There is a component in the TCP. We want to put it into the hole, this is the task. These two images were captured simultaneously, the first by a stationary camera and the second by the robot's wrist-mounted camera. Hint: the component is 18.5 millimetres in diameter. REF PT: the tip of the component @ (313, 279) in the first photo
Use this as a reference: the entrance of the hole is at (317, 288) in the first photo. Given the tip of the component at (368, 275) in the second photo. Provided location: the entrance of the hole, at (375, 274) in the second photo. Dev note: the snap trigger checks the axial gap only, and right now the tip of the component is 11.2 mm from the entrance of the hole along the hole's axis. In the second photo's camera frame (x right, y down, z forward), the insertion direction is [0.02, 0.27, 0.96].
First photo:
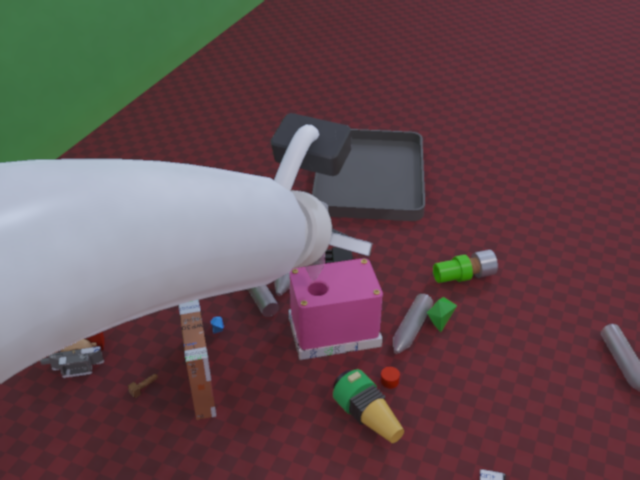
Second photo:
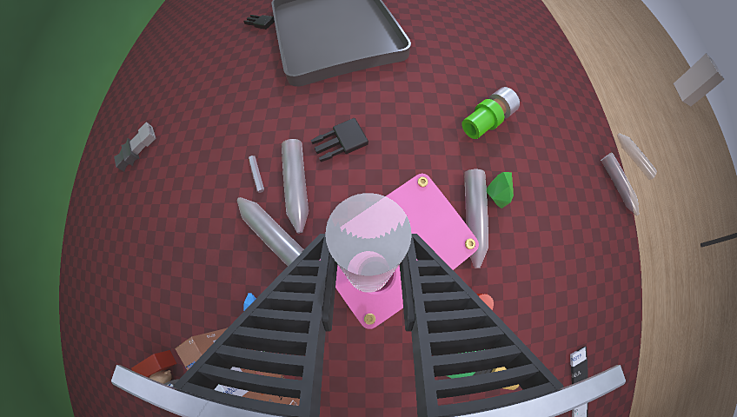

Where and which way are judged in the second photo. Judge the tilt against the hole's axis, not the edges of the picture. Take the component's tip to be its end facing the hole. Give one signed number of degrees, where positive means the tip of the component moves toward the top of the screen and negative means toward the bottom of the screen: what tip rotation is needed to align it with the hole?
5
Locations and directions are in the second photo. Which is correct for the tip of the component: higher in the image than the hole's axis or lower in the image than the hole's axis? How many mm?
1 mm lower
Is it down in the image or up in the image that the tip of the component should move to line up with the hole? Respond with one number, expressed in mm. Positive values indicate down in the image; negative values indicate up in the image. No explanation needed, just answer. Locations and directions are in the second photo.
-1
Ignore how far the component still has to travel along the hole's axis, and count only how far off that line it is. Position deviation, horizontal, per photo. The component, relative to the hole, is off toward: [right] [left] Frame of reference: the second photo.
Left
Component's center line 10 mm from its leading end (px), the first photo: (313, 270)
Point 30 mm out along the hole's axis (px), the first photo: (317, 264)
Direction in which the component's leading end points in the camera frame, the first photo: [-0.05, 0.82, 0.56]
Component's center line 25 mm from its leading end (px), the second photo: (368, 268)
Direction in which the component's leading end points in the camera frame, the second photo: [0.00, 0.35, 0.93]
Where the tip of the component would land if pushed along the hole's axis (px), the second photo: (368, 276)
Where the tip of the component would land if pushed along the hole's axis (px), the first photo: (313, 287)
